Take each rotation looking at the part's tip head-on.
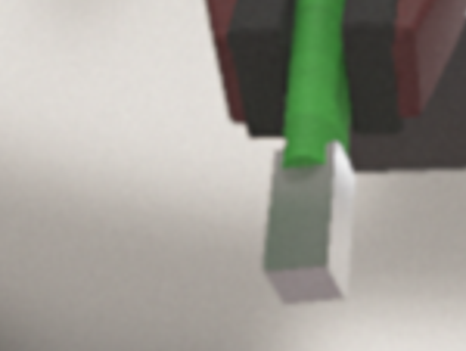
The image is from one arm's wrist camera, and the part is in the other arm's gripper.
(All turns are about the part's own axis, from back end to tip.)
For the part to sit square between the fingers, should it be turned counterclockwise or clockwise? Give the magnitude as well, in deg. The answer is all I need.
Clockwise, 8°
